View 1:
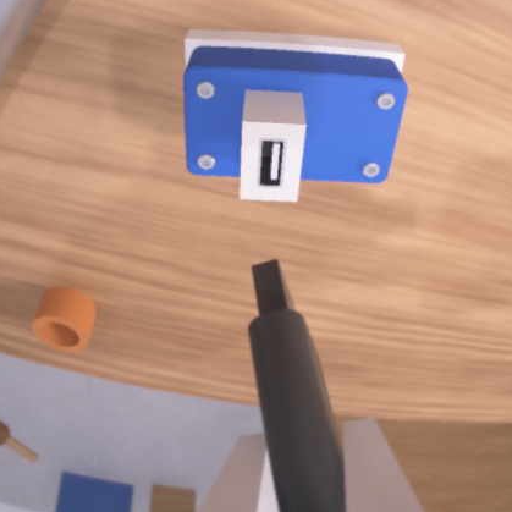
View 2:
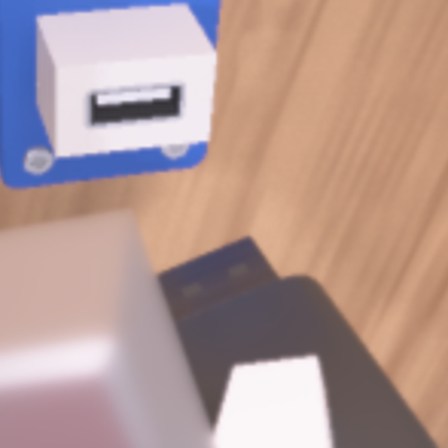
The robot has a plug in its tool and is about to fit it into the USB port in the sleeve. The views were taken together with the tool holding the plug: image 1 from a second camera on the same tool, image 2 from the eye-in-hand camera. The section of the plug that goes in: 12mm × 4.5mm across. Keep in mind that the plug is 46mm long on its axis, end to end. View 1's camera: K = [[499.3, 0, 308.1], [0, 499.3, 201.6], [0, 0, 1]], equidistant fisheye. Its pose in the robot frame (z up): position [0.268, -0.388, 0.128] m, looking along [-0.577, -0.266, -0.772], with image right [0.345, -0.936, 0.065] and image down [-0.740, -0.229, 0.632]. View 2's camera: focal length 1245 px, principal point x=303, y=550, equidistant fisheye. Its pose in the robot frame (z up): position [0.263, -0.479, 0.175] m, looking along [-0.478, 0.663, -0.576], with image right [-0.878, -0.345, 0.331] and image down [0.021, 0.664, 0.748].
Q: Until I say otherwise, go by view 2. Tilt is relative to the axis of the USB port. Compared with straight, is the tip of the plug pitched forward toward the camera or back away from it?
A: The tip is pitched back away from the camera.
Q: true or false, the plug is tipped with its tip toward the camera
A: false
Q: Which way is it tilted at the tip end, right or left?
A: left
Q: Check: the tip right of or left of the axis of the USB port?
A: Left
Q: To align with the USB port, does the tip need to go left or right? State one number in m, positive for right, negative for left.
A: 0.0009
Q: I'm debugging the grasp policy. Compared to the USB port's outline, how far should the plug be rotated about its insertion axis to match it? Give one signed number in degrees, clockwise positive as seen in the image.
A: 17.7°
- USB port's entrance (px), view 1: x=271, y=163
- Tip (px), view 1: x=273, y=283
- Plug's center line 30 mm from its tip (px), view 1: x=308, y=451
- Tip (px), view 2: x=204, y=270
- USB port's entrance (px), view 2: x=135, y=105
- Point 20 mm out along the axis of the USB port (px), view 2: x=174, y=188
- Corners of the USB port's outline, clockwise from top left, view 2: x=89, y=94, x=181, y=85, x=179, y=116, x=89, y=125
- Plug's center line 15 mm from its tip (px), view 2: x=249, y=344
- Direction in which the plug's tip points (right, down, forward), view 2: [-0.35, -0.65, 0.67]
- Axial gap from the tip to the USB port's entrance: 0.0362 m
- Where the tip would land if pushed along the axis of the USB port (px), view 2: x=128, y=106
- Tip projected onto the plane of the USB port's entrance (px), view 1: x=271, y=160
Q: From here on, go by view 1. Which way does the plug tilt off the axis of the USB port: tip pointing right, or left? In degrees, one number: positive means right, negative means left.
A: -7.7
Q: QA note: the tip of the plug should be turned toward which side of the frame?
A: Right
